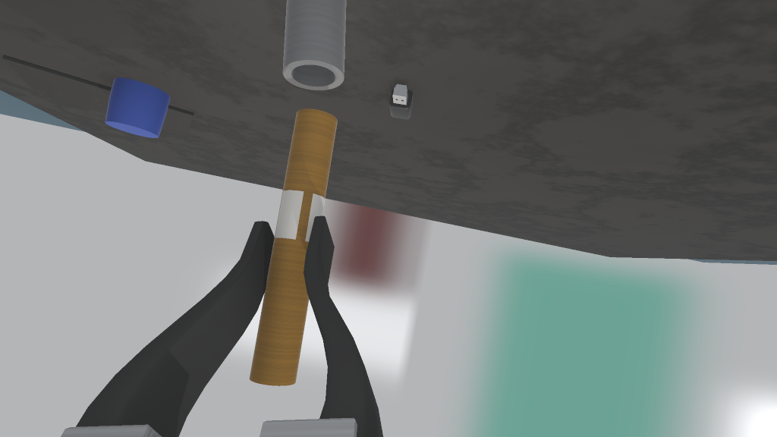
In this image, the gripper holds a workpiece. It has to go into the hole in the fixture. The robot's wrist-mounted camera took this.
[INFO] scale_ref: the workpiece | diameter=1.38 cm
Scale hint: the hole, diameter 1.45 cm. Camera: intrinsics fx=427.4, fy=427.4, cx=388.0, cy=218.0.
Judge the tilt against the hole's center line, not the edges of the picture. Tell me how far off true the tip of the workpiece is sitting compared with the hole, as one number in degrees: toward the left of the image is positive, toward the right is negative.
-7°
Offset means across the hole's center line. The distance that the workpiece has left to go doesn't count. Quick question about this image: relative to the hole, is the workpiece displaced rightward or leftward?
It's displaced rightward.
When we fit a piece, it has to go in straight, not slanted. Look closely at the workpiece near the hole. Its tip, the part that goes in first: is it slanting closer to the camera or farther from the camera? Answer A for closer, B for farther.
A
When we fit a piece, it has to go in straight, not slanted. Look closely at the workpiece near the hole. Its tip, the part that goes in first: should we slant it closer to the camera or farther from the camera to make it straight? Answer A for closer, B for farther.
B
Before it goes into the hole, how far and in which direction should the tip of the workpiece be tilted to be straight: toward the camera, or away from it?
2° away from the camera
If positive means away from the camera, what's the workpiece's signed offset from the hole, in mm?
+5 mm
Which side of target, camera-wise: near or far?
Far.
